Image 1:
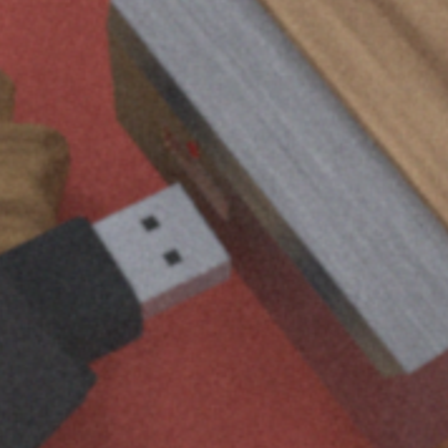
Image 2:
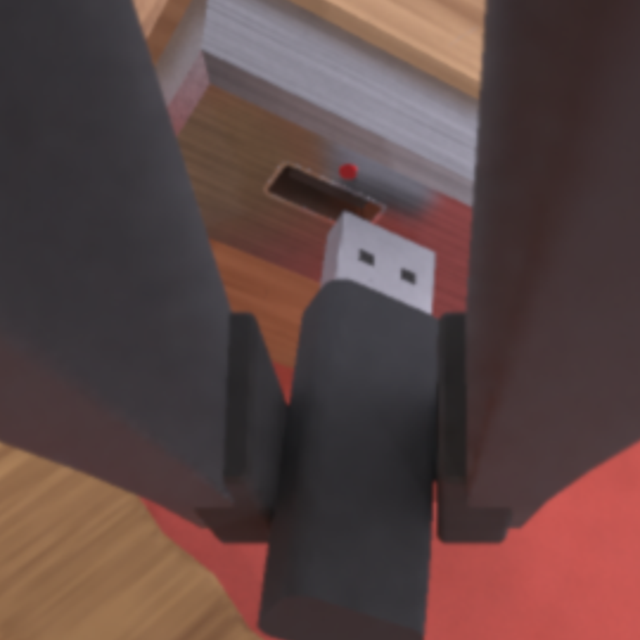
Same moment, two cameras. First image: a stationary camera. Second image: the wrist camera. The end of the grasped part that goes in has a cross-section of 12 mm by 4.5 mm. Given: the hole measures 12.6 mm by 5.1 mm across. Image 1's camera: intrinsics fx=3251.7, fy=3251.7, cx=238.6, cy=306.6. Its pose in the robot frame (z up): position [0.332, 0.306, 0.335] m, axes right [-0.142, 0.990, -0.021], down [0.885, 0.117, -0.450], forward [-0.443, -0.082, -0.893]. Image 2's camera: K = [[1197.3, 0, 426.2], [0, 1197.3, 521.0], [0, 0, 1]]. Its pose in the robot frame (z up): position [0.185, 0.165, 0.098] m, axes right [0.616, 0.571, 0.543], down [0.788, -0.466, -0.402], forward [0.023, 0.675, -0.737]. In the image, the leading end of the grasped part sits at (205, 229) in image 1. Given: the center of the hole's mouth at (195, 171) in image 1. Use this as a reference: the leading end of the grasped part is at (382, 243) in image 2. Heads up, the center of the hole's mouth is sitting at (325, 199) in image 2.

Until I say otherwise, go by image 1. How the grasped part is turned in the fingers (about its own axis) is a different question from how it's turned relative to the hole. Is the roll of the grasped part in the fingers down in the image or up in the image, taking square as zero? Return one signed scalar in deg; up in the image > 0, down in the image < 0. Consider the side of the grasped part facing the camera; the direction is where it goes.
-30

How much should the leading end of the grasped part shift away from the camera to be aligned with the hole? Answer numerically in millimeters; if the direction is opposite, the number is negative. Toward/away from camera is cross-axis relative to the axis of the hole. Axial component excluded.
3.7

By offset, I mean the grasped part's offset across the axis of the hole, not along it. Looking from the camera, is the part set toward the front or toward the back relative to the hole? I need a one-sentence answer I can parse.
It is set toward the front.

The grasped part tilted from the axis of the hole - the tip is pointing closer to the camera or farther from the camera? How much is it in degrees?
0 degrees

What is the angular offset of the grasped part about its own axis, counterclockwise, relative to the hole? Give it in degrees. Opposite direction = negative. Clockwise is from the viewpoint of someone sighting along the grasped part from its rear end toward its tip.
3

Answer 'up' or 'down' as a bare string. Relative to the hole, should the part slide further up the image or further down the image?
up

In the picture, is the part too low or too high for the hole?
It's too low in the picture.
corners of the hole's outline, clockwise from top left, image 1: (164, 122), (225, 199), (226, 220), (165, 143)
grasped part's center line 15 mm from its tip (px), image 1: (90, 286)
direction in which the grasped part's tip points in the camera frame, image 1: [0.87, -0.43, 0.24]
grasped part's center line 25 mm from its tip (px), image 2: (364, 413)
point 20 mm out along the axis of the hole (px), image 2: (317, 339)
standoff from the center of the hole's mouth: 3.5 mm
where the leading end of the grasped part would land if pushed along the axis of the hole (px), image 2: (382, 220)
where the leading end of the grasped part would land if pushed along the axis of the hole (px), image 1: (230, 214)
